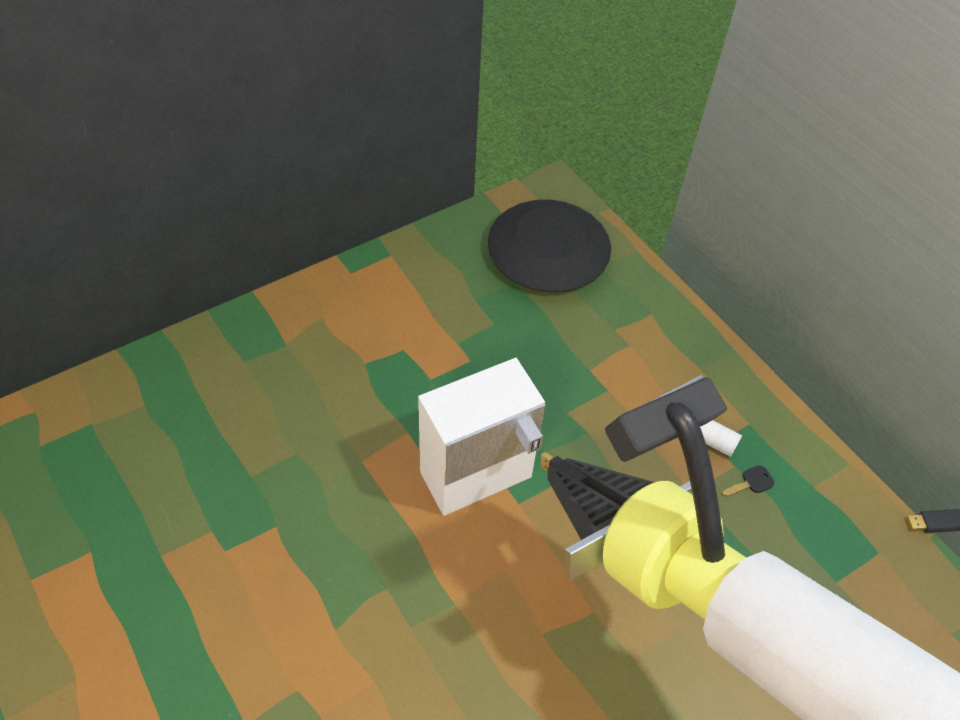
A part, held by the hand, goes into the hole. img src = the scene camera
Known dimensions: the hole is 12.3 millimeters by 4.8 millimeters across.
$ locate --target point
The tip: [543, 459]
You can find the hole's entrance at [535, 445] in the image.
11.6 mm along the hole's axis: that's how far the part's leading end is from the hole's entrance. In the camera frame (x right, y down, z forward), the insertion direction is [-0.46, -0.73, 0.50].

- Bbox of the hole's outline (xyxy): [531, 439, 539, 450]
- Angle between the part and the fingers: 0 degrees
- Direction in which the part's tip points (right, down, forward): [-0.59, -0.37, 0.71]
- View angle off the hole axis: 66 degrees
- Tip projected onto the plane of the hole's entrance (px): [535, 447]
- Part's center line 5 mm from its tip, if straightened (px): [546, 464]

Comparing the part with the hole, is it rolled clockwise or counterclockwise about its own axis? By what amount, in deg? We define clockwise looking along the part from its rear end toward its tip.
Can't tell exactly from this view: somewhere between 21 degrees clockwise and 9 degrees counterclockwise. I'd look again from closer, or from another side.

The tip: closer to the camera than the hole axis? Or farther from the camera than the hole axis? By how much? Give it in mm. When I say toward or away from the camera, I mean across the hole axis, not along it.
Farther, 3.4 mm

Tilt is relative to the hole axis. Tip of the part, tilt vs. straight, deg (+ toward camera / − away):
-18°

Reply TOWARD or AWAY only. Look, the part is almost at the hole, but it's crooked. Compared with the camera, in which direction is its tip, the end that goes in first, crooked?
AWAY
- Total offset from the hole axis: 3.4 mm
